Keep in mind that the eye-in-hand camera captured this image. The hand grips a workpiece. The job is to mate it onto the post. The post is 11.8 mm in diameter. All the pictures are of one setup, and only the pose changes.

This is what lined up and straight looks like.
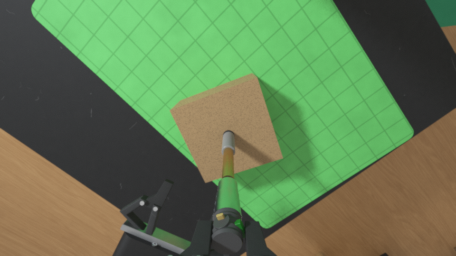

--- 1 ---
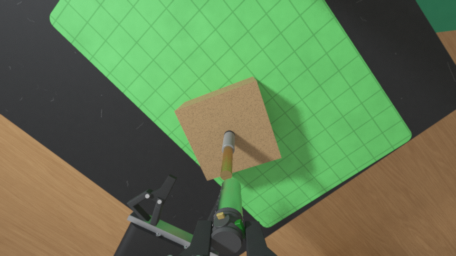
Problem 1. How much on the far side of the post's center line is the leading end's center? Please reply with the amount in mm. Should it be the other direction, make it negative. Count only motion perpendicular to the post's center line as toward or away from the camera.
-2.7
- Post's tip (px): (226, 175)
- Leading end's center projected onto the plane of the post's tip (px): (231, 173)
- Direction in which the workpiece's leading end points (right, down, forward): [0.07, -0.32, 0.95]
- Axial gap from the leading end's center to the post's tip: 21.0 mm

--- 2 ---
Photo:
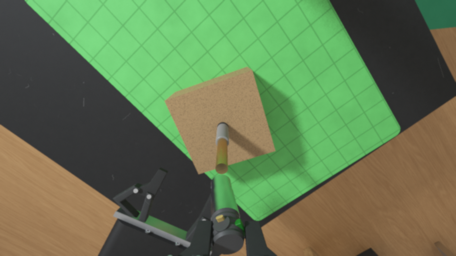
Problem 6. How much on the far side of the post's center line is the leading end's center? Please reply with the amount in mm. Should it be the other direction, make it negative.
4.6
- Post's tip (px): (221, 168)
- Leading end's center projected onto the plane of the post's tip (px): (221, 172)
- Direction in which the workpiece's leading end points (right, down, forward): [-0.12, -0.41, 0.90]
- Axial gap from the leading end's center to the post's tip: 14.4 mm

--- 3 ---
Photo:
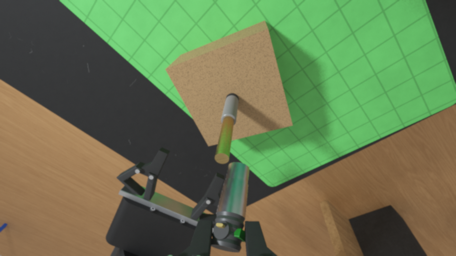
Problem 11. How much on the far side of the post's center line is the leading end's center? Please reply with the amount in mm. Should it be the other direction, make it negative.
3.3
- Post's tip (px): (221, 158)
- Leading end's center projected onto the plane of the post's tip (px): (239, 163)
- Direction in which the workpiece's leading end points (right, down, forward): [0.18, -0.76, 0.62]
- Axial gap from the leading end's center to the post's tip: 4.1 mm

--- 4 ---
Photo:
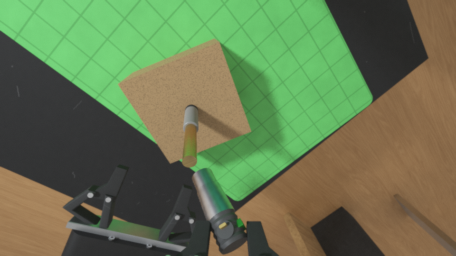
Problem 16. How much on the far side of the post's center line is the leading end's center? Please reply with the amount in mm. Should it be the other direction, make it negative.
11.2
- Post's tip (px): (189, 161)
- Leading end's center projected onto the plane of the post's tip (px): (201, 172)
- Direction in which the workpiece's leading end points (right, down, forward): [-0.44, -0.62, 0.65]
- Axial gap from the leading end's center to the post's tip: 3.5 mm

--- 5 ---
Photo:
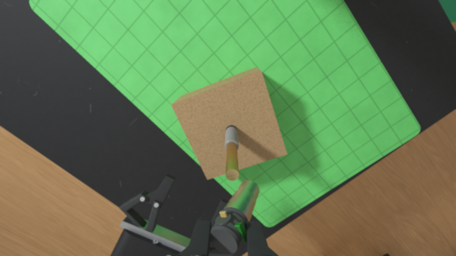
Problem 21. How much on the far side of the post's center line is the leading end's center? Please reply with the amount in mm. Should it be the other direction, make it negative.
12.0
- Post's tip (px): (232, 175)
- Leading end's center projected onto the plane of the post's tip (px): (249, 185)
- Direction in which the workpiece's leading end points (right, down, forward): [0.38, -0.30, 0.87]
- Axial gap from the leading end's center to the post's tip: 4.7 mm

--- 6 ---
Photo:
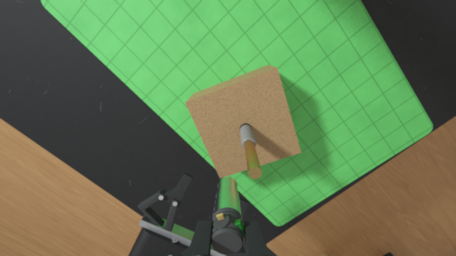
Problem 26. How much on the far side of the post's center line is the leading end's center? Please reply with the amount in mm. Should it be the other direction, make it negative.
10.0
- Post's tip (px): (255, 173)
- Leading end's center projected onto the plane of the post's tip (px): (227, 185)
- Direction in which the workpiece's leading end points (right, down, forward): [0.01, -0.35, 0.94]
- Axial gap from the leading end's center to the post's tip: 0.2 mm

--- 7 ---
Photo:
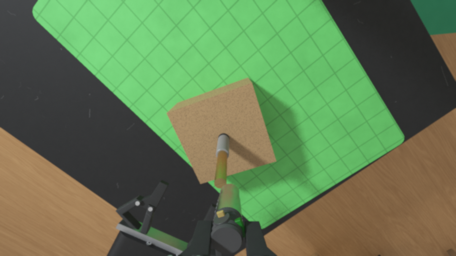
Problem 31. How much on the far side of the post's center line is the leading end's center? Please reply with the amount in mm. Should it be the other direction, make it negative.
0.0
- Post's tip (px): (220, 183)
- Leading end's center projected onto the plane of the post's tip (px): (229, 183)
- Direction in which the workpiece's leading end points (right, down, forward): [0.04, -0.19, 0.98]
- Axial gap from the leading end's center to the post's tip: 12.6 mm
